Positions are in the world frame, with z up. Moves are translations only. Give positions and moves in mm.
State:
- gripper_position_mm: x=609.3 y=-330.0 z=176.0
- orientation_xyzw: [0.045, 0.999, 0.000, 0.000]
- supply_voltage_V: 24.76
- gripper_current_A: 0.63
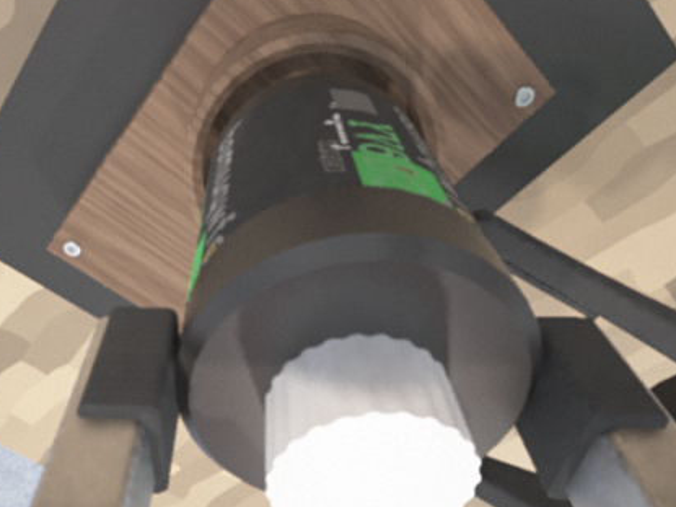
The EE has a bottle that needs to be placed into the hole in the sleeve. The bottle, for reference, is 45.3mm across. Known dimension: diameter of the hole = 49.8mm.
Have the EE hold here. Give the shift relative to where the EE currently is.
x=0.0 y=0.0 z=0.0
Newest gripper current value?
0.63 A
